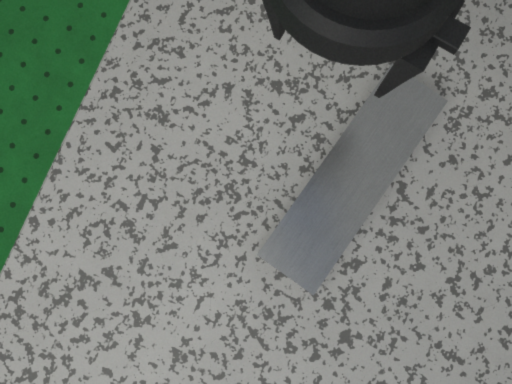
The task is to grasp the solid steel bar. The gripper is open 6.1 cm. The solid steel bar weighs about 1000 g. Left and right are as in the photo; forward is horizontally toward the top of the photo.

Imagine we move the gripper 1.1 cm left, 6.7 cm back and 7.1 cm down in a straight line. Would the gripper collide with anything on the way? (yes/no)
yes
